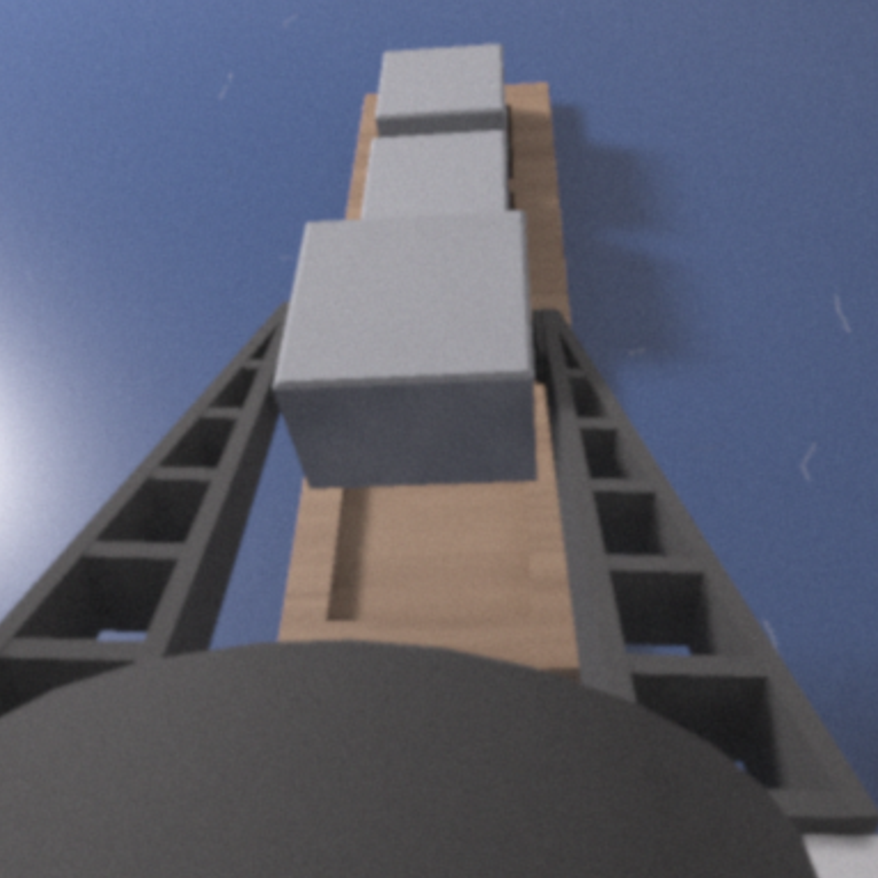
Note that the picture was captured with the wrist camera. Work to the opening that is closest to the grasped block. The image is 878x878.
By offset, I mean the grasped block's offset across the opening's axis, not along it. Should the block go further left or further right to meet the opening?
left
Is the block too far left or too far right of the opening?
right
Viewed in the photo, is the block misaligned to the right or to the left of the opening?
Right
